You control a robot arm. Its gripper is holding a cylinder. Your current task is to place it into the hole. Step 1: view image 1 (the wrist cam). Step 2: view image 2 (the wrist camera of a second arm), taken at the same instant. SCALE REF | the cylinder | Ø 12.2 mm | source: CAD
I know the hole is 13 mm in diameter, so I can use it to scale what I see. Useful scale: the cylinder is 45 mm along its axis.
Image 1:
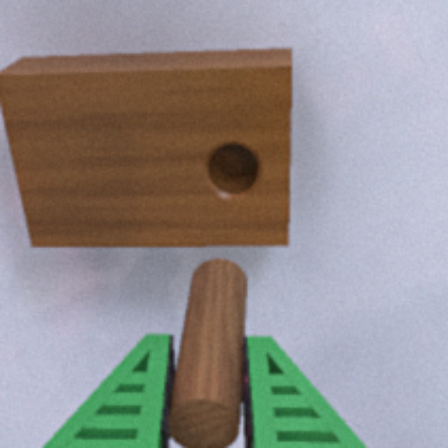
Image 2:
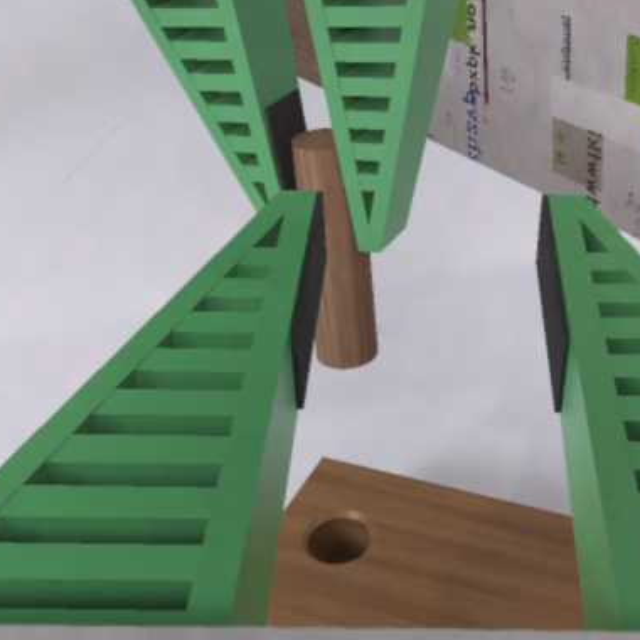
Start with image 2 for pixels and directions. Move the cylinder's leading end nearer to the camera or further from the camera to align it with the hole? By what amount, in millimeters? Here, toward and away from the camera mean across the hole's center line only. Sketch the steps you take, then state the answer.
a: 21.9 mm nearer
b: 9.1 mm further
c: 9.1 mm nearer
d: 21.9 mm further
Image 2: tip at (347, 352), hole at (338, 536)
Image 1: tip at (219, 283), hole at (232, 171)
Let g be the gap along the axis, d the offset away from image 2's camera, and s the offset to the right in image 2
s ≈ 6.1 mm
In image 2 it looks 34.2 mm out along the axis: 0.71 g + 0.7 d - 0.01 s = 34.2
In image 1 it looks 1.9 mm across the axis (right is positive): 0.69 d - 0.72 s = 1.9
Solving: g = 39.3 mm, d = 9.1 mm
=> c

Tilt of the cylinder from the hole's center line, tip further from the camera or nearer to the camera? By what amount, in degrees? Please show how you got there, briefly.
If it were straight, the cylinder would be seen about 55° from end-on
It's seen about 59° from end-on
Its tail end leans 59 - 55 = 4° further from the camera, so its tip points nearer to the camera
=> 4° nearer

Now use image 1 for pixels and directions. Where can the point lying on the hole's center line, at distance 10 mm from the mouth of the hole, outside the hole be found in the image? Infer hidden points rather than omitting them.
(230, 185)

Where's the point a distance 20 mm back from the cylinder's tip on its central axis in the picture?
(213, 338)

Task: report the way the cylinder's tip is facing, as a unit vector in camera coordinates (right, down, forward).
[0.07, -0.62, 0.78]

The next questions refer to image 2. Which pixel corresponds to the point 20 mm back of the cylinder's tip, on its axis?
(338, 262)

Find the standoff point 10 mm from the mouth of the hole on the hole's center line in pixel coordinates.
(334, 500)

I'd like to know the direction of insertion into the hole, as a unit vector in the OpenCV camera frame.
[0.05, 0.88, 0.48]

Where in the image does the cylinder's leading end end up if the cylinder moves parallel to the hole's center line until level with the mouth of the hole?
(363, 501)

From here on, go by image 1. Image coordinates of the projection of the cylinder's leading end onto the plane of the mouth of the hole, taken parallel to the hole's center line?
(232, 211)
